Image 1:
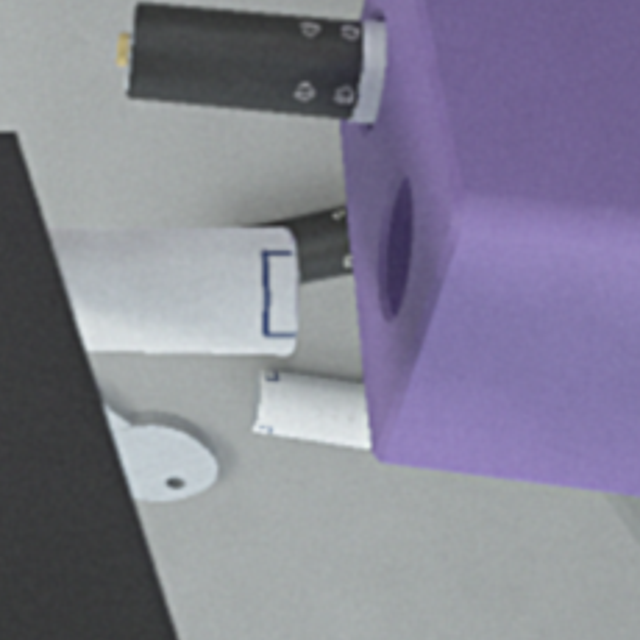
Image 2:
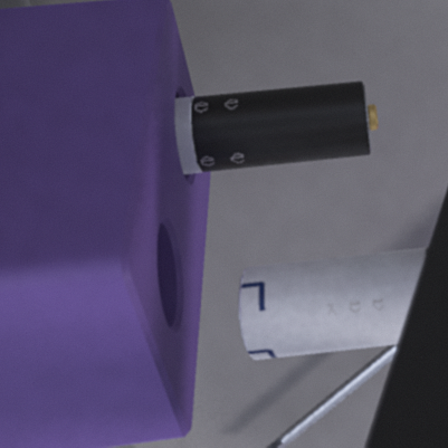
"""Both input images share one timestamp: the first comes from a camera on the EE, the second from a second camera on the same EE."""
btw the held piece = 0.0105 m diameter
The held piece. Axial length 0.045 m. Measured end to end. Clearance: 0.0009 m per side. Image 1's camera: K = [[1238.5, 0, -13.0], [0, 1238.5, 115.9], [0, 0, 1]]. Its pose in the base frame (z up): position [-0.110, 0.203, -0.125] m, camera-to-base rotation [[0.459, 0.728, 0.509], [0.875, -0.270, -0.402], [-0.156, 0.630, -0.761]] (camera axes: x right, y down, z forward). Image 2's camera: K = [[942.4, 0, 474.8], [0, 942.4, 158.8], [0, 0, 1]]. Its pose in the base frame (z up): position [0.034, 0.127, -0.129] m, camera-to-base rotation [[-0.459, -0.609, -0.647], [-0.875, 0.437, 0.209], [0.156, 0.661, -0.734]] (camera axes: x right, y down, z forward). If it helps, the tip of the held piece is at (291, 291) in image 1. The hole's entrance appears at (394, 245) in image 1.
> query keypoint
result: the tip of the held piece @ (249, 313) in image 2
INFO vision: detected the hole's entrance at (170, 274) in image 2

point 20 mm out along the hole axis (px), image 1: (166, 220)
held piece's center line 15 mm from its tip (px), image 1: (112, 288)
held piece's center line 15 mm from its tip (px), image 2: (380, 298)
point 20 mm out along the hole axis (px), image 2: (341, 254)
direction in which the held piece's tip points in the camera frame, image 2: [-0.99, 0.11, -0.02]
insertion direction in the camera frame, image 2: [-0.99, 0.10, -0.12]
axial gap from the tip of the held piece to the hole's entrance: 9 mm
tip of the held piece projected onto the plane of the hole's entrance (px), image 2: (166, 323)
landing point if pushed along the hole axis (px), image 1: (403, 303)
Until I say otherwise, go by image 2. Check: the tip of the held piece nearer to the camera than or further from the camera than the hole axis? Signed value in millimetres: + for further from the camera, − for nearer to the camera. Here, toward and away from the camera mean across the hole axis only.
-5
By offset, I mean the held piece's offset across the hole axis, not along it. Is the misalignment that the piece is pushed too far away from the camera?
No
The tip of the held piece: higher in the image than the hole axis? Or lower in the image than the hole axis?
lower
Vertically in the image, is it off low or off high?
Low
